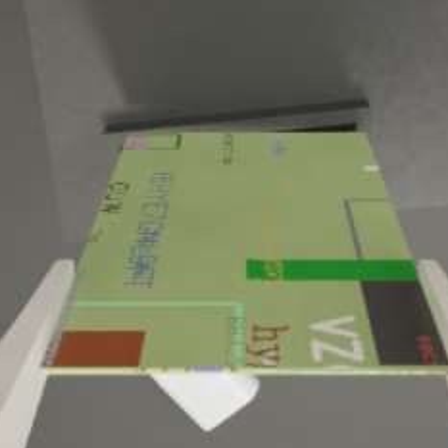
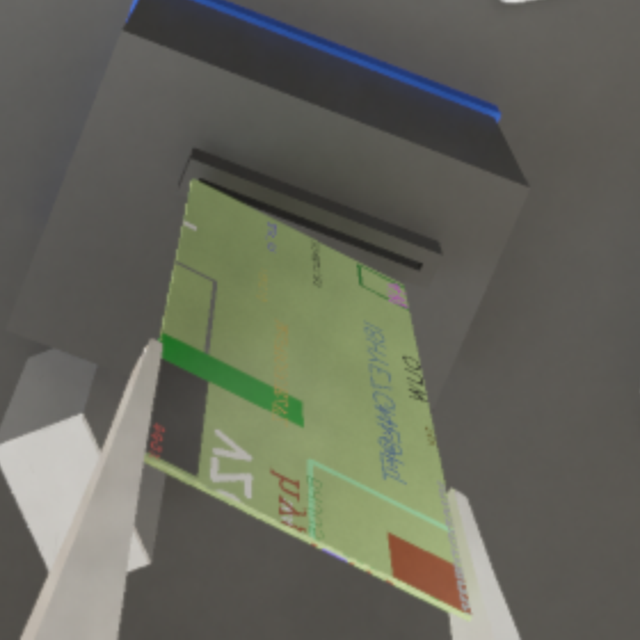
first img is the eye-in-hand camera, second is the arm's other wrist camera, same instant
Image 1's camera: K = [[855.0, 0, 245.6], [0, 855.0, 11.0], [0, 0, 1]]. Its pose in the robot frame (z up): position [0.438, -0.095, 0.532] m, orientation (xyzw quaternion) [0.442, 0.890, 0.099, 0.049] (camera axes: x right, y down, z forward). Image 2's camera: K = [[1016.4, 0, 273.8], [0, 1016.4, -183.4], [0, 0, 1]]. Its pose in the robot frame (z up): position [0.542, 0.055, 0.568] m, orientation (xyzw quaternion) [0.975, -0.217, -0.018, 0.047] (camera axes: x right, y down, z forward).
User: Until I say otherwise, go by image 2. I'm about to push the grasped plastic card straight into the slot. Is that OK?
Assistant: No. Turn the grasped plastic card 6° counterclockwise, as seen from its tail end. Shift the grasped plastic card 2.8 mm right and 0.8 mm to the near side. Then guide it straight in.
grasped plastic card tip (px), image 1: [247, 134]
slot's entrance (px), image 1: [238, 139]
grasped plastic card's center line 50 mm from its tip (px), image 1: [246, 239]
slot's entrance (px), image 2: [310, 224]
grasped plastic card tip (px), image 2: [297, 233]
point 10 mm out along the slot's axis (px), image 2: [310, 247]
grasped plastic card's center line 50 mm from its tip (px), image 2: [301, 375]
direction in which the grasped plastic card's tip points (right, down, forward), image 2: [0.01, -0.10, 0.99]
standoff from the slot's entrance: 2.3 mm
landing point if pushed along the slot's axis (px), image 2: [297, 228]
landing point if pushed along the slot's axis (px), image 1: [247, 130]
